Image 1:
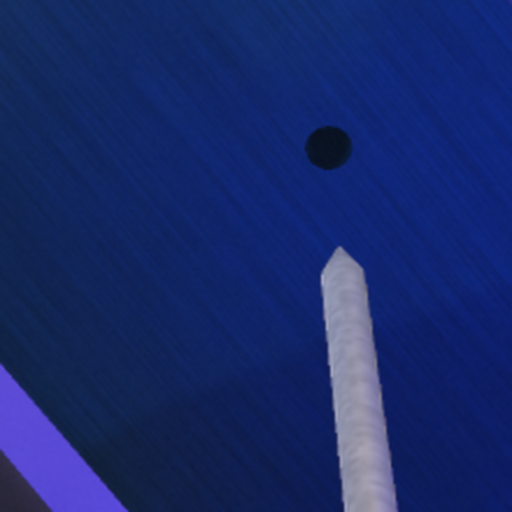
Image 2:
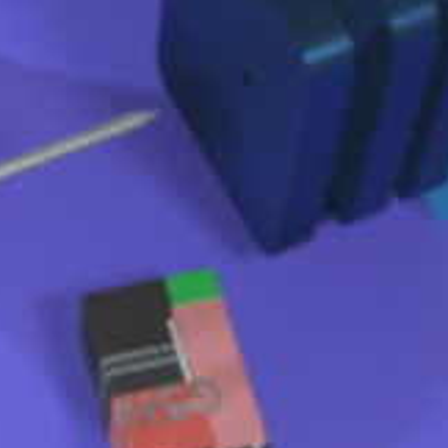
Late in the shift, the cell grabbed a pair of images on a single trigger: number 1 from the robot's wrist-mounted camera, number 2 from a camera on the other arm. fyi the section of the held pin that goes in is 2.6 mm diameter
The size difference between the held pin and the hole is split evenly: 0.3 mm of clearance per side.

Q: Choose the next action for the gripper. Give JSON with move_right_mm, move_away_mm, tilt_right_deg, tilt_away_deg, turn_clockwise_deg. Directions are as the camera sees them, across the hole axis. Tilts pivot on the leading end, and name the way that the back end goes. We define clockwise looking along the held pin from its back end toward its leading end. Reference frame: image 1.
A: {"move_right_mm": 0.2, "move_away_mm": 0.0, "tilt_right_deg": 0, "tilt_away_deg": 1, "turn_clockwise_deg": 0}
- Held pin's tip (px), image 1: [339, 249]
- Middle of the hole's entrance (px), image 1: [328, 147]
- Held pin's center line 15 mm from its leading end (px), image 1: [354, 369]
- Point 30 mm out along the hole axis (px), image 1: [361, 373]
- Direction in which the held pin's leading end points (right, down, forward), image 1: [0.01, -0.24, 0.97]
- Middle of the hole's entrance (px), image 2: [247, 79]
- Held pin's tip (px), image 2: [158, 112]
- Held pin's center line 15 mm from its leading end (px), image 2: [67, 146]
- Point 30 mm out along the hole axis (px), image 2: [67, 149]
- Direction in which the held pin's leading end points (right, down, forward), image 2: [0.90, -0.37, 0.23]
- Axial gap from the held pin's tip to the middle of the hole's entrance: 15 mm
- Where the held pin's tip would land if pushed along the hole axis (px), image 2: [246, 77]
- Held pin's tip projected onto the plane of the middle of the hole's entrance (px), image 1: [325, 148]
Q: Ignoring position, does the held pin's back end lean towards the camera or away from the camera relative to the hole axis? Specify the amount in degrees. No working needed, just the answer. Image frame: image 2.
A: 1° towards
